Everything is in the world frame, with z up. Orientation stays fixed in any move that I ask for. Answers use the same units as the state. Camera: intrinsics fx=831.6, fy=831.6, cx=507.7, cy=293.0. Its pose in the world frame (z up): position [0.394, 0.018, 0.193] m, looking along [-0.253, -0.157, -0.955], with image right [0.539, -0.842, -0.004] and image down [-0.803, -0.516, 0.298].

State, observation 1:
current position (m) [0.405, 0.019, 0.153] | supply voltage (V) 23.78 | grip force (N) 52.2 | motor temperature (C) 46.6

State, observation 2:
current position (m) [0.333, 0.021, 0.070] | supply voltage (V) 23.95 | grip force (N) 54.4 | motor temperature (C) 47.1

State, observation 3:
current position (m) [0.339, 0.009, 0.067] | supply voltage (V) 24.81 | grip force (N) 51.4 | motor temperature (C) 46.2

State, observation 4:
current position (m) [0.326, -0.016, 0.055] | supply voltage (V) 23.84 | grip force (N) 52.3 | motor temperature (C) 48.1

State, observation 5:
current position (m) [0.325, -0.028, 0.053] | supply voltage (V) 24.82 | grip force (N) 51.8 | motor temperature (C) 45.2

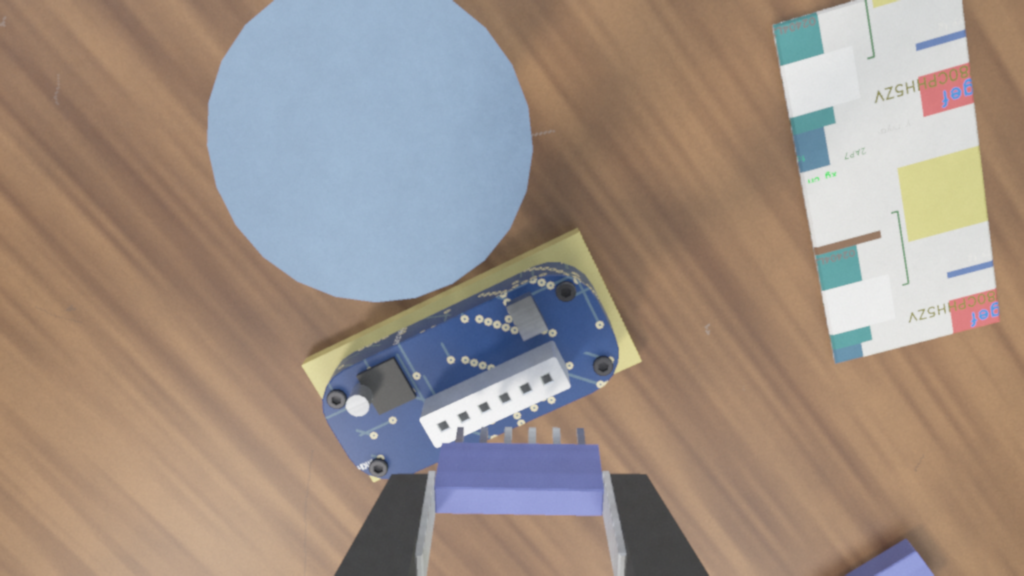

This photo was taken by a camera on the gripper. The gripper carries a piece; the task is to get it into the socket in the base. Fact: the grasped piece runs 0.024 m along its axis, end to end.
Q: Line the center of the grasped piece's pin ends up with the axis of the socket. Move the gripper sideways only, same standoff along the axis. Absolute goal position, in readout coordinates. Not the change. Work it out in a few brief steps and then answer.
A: Now at [0.325, -0.028, 0.053]
Move by [-0.001, 0.006, 0.000]
x: 0.325 - 0.001 = 0.324
y: -0.028 + 0.006 = -0.022
z: 0.053 + 0.000 = 0.053
Final answer: [0.324, -0.022, 0.053]
